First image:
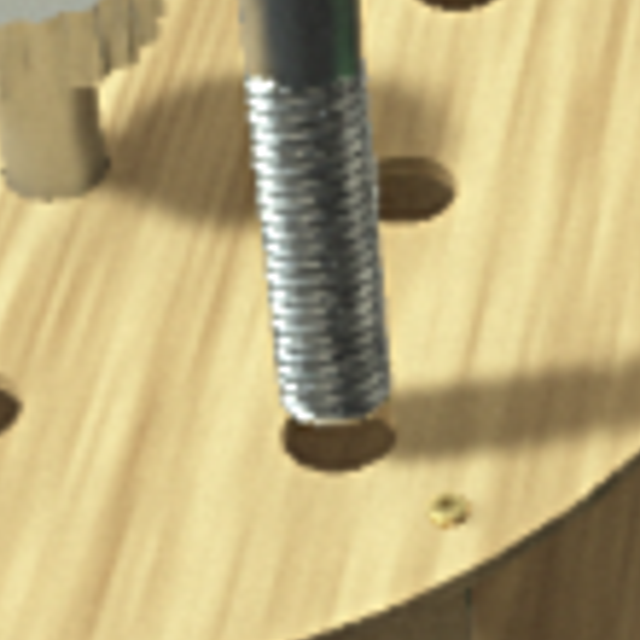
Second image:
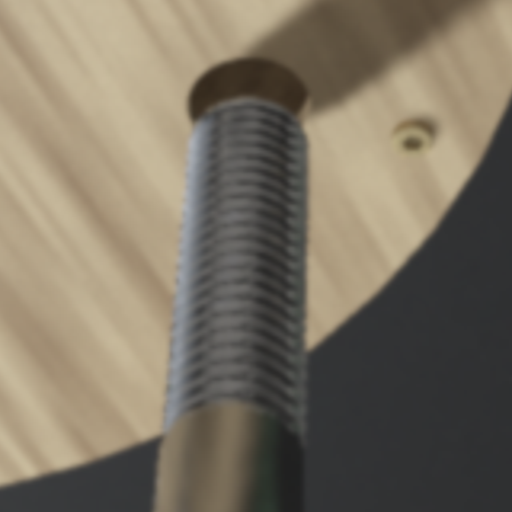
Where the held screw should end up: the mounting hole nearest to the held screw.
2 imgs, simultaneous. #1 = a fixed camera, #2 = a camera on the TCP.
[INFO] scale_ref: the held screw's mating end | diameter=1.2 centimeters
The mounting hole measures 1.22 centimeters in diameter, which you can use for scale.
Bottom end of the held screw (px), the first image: [335, 391]
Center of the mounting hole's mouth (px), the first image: [339, 432]
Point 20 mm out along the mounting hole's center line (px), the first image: [326, 288]
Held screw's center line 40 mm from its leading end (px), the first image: [305, 67]
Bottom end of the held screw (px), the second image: [249, 143]
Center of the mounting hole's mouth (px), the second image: [248, 105]
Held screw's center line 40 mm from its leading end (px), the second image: [233, 444]
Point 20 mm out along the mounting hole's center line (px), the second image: [251, 244]
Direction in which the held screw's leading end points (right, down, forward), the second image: [0.05, -0.59, 0.80]
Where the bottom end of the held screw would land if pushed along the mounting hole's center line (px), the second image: [248, 105]
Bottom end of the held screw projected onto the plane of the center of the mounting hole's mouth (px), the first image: [339, 432]
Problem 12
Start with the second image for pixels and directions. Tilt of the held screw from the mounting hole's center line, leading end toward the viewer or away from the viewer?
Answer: Away
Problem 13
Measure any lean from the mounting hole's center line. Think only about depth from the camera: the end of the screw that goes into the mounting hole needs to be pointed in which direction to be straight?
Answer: Toward the camera
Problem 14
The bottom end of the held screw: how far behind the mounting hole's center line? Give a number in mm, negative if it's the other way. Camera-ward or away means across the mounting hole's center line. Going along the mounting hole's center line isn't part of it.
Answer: 0.0
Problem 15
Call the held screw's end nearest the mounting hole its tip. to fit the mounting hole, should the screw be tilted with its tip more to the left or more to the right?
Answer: left
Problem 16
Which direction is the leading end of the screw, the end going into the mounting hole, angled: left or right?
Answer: right
